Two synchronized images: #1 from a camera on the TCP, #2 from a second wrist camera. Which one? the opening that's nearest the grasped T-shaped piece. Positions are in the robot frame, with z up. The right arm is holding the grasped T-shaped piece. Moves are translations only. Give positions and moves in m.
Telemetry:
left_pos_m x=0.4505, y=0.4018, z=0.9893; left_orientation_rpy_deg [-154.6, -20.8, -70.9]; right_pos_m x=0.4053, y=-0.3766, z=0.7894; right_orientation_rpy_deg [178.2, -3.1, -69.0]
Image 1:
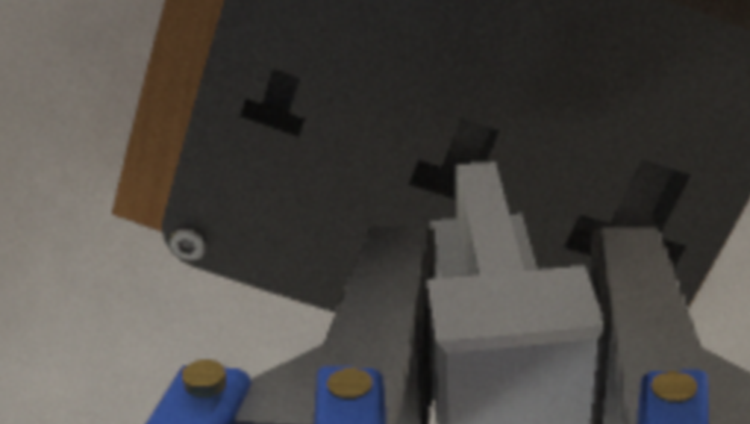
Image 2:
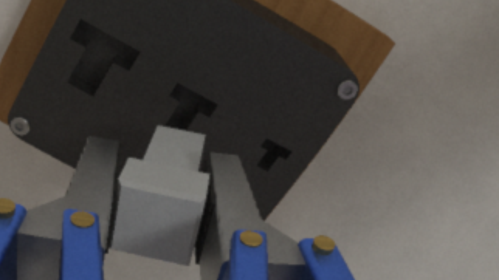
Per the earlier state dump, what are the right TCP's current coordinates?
x=0.4053, y=-0.3766, z=0.7894

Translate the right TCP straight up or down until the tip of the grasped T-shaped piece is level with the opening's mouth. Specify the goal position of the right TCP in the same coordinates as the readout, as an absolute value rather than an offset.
x=0.4053, y=-0.3766, z=0.7705
